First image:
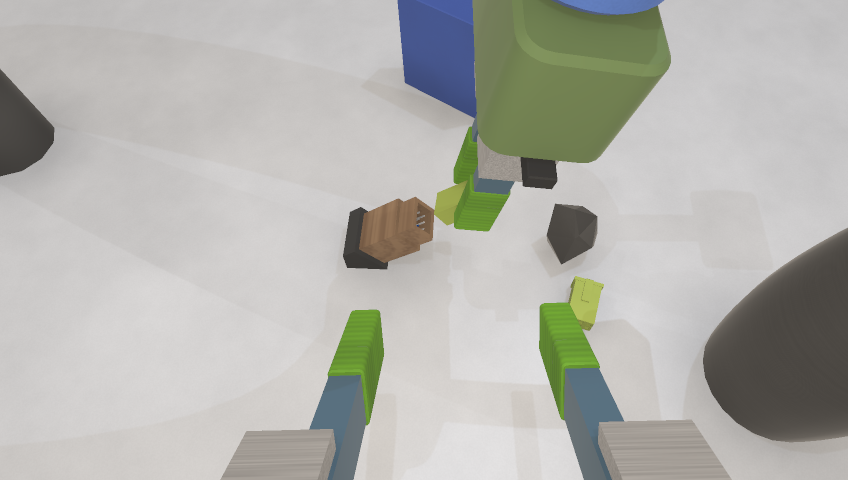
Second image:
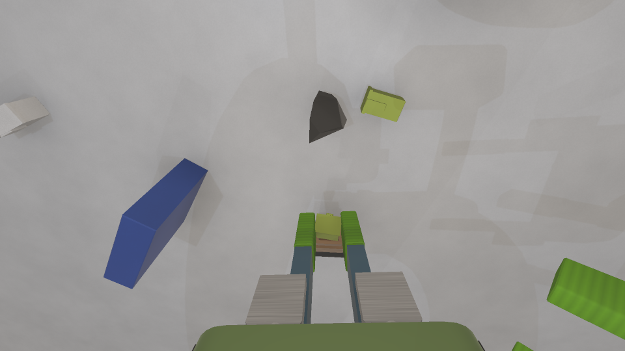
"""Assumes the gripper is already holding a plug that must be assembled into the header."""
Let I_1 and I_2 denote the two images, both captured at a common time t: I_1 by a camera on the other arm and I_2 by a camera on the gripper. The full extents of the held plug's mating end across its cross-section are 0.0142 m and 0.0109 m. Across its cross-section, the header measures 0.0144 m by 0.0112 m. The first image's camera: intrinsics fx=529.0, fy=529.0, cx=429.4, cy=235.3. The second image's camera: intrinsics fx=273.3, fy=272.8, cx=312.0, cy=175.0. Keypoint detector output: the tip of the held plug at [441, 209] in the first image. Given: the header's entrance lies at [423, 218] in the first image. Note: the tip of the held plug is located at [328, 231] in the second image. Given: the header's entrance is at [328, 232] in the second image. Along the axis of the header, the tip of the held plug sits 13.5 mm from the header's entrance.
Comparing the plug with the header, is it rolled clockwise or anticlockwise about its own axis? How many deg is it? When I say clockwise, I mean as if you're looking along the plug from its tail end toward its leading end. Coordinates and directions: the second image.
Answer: Clockwise, 7°
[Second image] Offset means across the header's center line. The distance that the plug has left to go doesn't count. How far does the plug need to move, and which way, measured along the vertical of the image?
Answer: 2 mm toward the top
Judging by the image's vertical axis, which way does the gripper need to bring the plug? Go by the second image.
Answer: Up
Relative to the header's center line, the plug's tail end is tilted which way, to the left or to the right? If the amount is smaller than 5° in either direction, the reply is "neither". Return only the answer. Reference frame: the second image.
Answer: neither
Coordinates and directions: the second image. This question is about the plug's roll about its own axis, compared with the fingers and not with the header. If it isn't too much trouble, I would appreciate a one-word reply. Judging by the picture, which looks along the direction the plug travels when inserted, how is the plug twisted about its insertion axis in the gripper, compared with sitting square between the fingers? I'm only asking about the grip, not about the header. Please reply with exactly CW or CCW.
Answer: CW
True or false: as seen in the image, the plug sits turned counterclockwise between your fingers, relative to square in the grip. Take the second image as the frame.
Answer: False
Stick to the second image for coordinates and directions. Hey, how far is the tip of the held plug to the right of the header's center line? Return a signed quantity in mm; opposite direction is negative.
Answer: 0
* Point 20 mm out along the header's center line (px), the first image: [453, 206]
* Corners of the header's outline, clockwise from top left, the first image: [418, 202], [431, 211], [429, 234], [416, 225]
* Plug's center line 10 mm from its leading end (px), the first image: [457, 203]
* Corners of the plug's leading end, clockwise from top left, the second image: [319, 222], [339, 225], [337, 241], [317, 237]
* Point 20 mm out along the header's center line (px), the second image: [328, 227]
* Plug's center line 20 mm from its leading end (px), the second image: [328, 225]
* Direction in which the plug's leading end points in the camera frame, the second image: [0.06, 0.37, 0.93]
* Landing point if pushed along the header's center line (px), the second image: [328, 234]
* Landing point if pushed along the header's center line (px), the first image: [422, 217]
